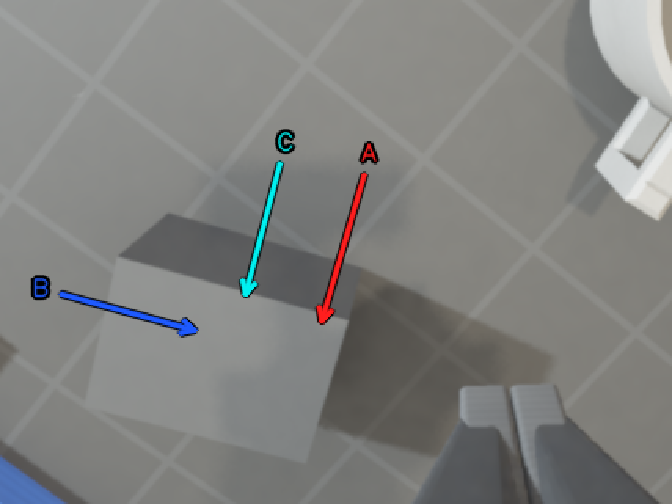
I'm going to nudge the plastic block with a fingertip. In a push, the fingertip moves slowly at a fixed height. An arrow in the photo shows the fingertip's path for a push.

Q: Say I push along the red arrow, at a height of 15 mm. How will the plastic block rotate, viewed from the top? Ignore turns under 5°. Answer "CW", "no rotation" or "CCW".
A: CW
